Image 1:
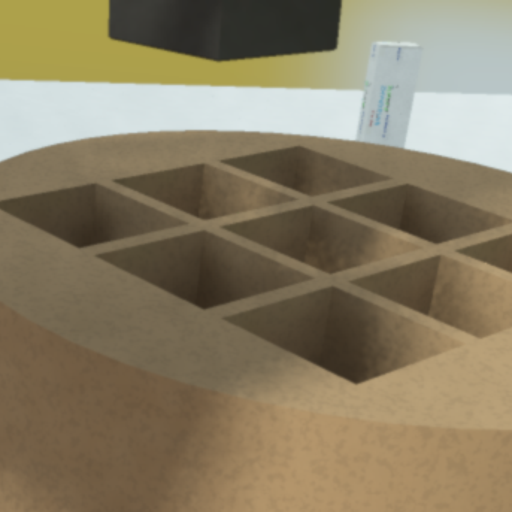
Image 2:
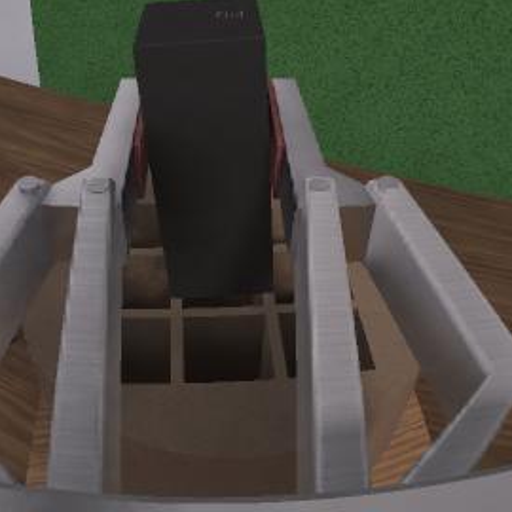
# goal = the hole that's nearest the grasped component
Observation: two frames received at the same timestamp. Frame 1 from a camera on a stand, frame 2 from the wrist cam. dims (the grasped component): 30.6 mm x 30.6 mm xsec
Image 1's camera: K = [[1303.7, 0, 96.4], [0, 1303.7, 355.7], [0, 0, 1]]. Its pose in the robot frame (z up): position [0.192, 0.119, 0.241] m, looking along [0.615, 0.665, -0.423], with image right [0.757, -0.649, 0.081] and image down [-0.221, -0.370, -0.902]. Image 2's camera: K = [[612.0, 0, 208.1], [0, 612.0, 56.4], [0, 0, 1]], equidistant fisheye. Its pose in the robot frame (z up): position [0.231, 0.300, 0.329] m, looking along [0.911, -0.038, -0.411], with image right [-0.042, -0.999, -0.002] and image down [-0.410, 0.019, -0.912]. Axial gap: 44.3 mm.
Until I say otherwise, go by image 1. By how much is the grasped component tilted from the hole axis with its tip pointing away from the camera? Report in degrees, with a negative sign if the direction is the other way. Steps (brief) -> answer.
If it were straight, the grasped component would be seen about 79° from end-on
It's seen about 82° from end-on
Its rear end leans 82 - 79 = 3° away from the camera, so its tip points toward the camera
So: -3
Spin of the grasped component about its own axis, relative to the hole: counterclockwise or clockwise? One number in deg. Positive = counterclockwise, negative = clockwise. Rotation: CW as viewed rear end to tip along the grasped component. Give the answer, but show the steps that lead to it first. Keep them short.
Across its tip, its midline runs from [162, 50] to [276, 40]
Matched to the hole, that would run from [164, 50] to [274, 39]
So it's rolled about 2° clockwise
So: -2
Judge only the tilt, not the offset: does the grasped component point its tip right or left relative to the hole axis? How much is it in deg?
3 deg right
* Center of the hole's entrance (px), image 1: [204, 266]
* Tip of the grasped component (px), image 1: [221, 45]
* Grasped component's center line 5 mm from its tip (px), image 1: [223, 17]
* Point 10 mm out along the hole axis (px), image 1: [209, 220]
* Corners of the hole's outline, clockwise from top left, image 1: [93, 255], [204, 230], [315, 278], [203, 309]
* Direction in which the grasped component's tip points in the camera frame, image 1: [-0.04, 0.93, 0.37]
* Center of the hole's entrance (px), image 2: [226, 347]
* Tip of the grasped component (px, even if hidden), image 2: [221, 263]
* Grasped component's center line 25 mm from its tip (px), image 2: [216, 202]
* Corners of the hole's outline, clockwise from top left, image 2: [182, 317], [265, 313], [275, 379], [183, 383]
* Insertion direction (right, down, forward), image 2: [0.00, 0.91, 0.41]
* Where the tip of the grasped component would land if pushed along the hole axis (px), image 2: [220, 348]
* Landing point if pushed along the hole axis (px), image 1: [195, 263]
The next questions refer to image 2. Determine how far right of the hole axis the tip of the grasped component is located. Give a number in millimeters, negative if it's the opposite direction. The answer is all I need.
-2.4
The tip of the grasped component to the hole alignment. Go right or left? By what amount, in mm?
2.4 mm right
